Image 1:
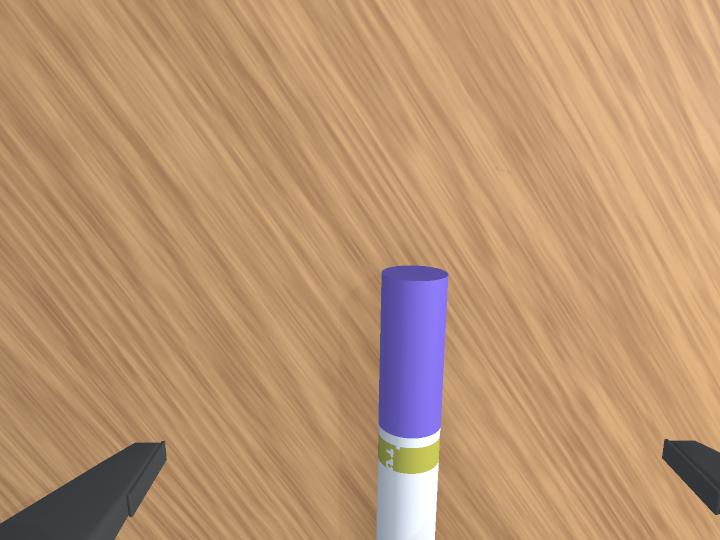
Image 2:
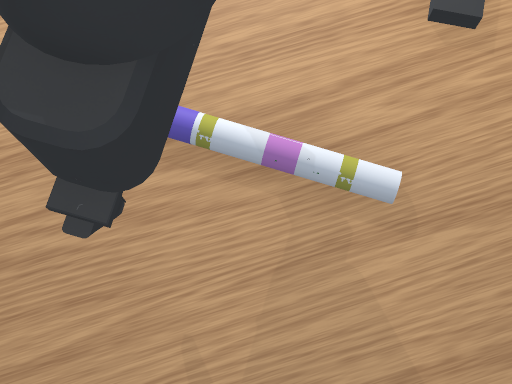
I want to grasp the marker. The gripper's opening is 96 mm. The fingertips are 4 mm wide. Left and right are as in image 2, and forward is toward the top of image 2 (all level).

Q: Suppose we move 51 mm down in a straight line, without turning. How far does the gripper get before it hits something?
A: About 44 mm
